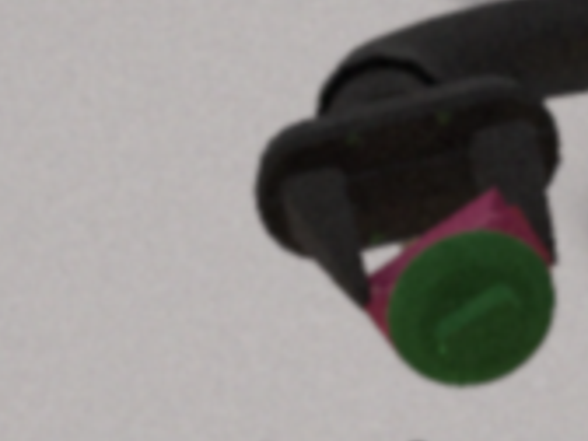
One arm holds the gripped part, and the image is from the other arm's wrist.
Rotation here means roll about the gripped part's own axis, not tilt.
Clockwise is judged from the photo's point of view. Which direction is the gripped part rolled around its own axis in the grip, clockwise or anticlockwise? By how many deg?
anticlockwise, 22°
